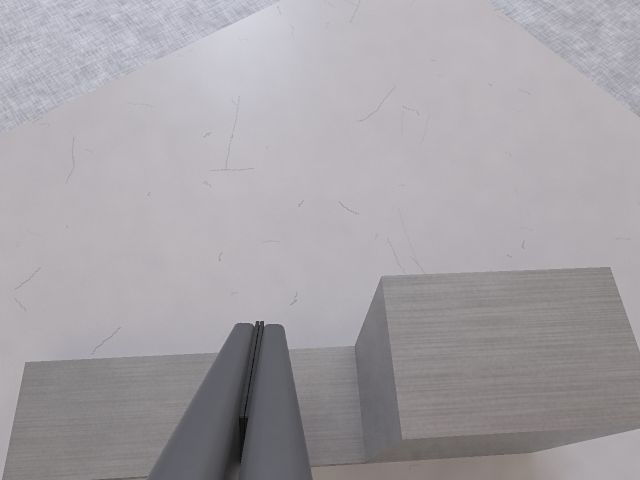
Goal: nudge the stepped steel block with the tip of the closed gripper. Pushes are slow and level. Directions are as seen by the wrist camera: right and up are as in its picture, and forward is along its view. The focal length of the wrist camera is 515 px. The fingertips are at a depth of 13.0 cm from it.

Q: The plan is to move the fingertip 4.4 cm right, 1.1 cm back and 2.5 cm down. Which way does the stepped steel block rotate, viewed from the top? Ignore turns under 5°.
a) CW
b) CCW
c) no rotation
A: b
